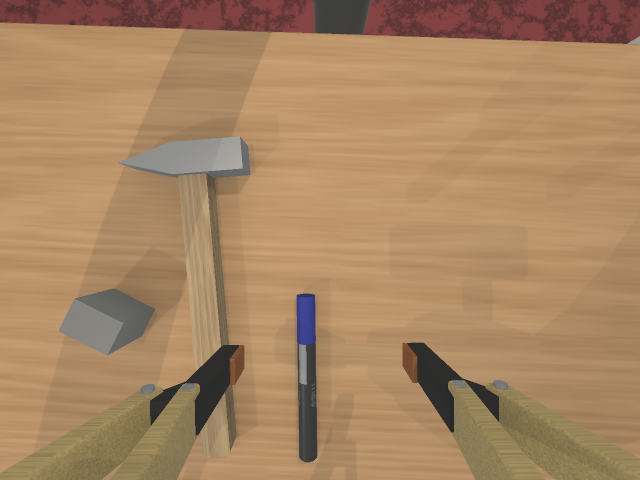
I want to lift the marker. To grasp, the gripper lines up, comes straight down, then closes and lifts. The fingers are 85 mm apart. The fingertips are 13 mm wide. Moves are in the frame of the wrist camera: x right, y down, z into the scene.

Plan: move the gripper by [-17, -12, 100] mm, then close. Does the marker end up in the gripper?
Yes

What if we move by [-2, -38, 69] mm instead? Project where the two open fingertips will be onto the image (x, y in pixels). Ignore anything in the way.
[264, 271] and [374, 270]

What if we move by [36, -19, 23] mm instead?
[312, 310] and [450, 308]

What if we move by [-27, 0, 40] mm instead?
[220, 332] and [345, 331]

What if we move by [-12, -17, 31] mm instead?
[239, 310] and [370, 308]

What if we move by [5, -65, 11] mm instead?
[258, 235] and [405, 233]

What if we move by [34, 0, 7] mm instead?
[308, 351] and [459, 349]

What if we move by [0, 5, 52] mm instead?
[263, 334] and [381, 332]
